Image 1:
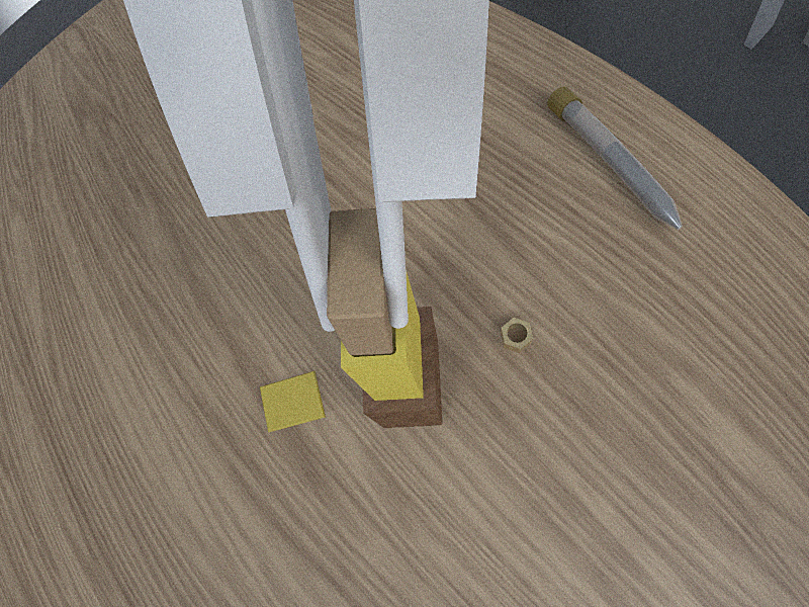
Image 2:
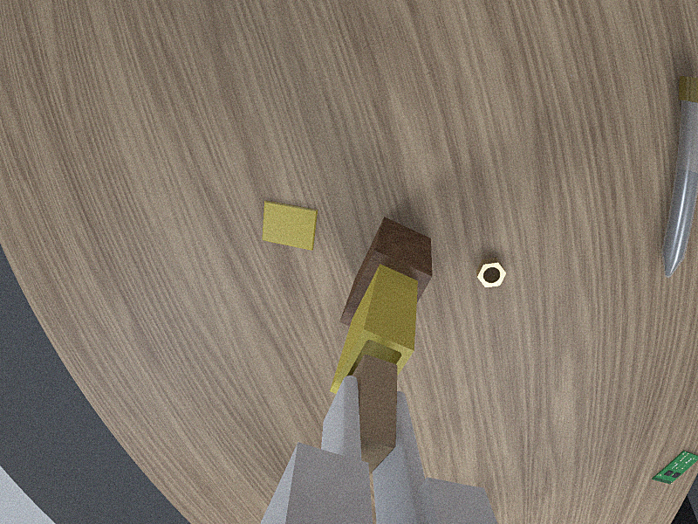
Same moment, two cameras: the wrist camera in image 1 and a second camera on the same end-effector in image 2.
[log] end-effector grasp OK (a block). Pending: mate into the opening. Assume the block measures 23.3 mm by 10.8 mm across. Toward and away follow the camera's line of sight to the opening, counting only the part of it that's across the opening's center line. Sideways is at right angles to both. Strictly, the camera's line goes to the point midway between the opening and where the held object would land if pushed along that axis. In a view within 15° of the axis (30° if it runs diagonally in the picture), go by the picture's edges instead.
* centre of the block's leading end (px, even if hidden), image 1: (369, 310)
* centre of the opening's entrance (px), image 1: (372, 311)
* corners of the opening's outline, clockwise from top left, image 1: (351, 271), (394, 267), (396, 354), (350, 357)
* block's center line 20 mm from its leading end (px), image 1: (360, 279)
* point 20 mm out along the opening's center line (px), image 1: (355, 278)
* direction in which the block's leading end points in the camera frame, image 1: [0.04, 0.33, 0.94]
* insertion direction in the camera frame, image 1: [0.14, 0.37, 0.92]
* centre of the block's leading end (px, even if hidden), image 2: (366, 382)
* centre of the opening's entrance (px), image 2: (369, 372)
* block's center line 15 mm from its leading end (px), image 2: (362, 419)
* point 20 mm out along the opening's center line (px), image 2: (359, 417)
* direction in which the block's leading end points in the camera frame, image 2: [0.11, -0.50, 0.86]
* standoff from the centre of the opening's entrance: 4 mm
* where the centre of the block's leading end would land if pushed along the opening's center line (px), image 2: (368, 374)
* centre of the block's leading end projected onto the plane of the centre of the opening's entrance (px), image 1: (372, 315)

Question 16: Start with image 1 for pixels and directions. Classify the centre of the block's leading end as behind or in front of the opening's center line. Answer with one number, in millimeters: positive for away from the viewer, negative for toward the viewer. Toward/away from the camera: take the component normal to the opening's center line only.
-1

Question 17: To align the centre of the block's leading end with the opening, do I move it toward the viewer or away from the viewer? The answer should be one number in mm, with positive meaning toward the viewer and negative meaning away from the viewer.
-1

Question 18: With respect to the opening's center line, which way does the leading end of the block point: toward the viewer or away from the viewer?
away
